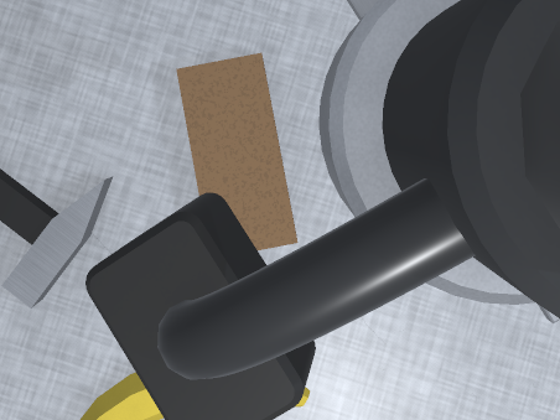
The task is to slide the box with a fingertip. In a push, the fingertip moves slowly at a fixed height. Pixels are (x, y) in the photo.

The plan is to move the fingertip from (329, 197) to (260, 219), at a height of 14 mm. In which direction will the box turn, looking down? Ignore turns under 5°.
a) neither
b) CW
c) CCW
b
